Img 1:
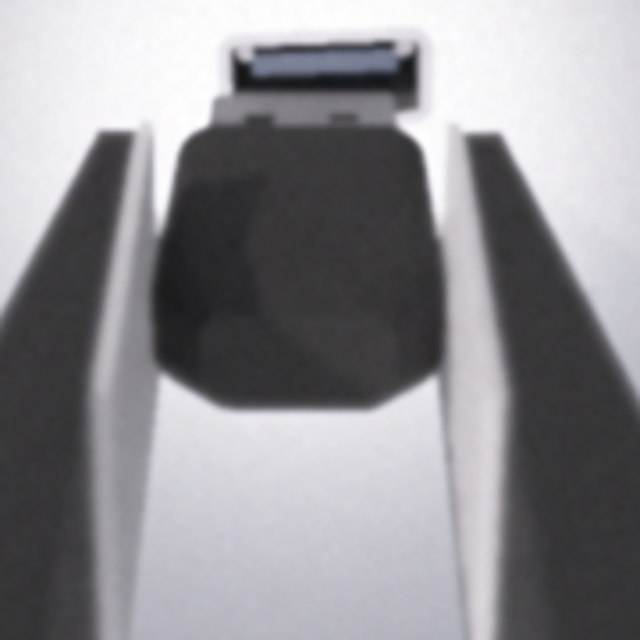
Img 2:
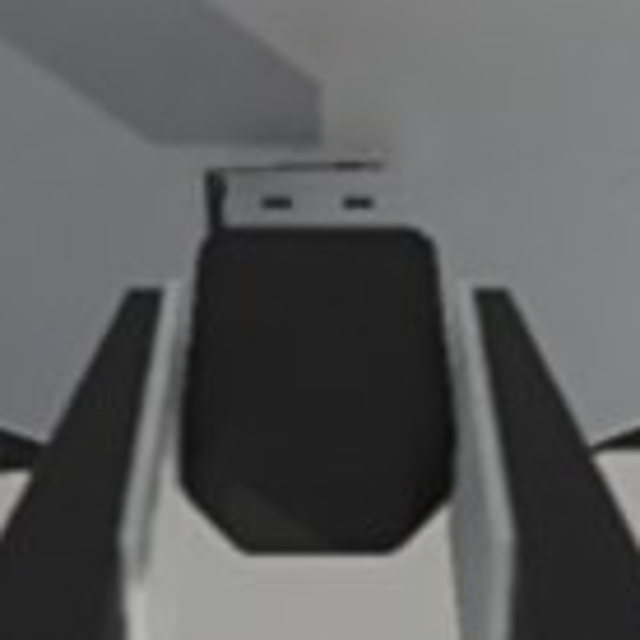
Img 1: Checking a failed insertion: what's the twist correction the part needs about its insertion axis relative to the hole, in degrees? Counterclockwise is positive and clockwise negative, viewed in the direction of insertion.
3°
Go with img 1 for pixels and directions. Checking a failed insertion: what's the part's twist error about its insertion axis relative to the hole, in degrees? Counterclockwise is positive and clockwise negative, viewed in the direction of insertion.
-3°
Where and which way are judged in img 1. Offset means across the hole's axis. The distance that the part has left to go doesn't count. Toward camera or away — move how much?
1.7 mm toward the camera.
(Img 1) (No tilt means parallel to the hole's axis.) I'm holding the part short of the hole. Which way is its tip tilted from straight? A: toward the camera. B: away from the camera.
B
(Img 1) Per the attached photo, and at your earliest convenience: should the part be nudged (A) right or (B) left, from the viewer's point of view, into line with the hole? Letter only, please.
A
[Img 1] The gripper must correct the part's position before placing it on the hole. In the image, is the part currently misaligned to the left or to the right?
To the left
